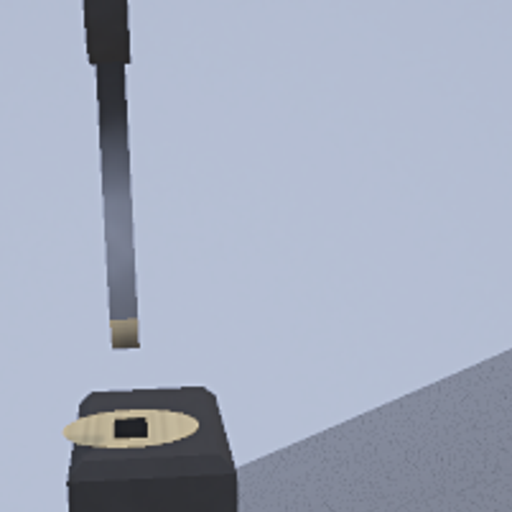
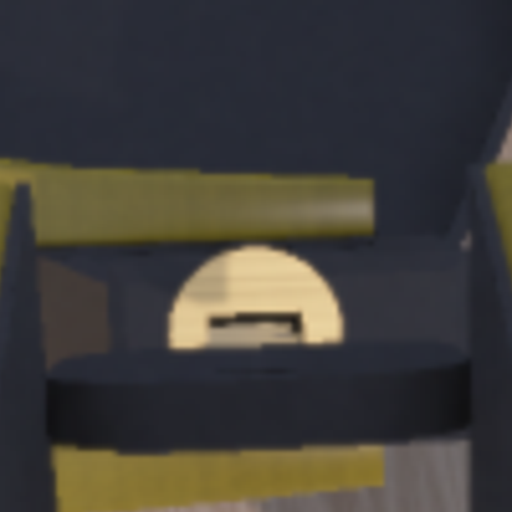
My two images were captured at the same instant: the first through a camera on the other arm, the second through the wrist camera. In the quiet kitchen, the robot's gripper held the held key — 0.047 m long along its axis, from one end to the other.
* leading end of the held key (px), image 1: [125, 346]
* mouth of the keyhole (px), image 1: [130, 428]
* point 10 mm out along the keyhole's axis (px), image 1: [124, 317]
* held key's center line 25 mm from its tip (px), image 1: [110, 59]
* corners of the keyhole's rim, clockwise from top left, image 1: [114, 419], [146, 417], [147, 437], [113, 439]
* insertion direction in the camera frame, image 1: [0.05, 0.97, 0.25]
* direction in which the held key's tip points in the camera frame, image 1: [0.05, 0.97, 0.25]
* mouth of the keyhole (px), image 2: [255, 333]
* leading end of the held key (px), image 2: [256, 341]
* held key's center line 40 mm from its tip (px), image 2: [258, 400]
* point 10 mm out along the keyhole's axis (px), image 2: [256, 344]
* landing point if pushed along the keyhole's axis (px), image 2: [255, 333]
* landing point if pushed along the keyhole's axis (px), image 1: [130, 428]
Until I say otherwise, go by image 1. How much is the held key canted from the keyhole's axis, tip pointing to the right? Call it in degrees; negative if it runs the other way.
0
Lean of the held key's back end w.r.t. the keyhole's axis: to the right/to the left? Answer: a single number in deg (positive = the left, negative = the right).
0
